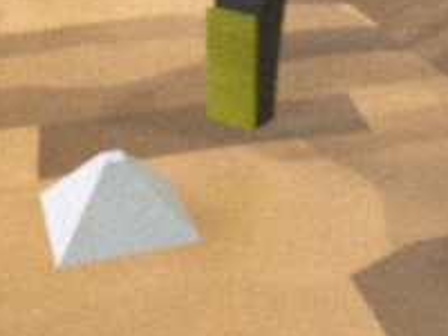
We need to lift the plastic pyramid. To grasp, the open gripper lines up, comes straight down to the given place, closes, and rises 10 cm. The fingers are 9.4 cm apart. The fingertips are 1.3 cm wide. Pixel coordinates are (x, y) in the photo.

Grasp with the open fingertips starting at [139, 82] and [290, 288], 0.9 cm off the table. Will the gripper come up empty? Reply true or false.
true
